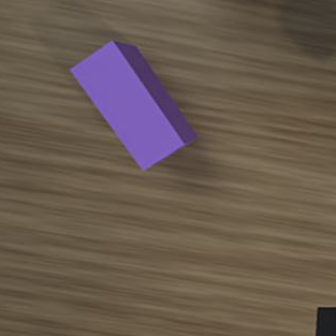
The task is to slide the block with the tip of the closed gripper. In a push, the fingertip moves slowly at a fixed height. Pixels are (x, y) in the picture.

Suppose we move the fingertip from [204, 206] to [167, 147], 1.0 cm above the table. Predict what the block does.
It slides along with almost no turn.
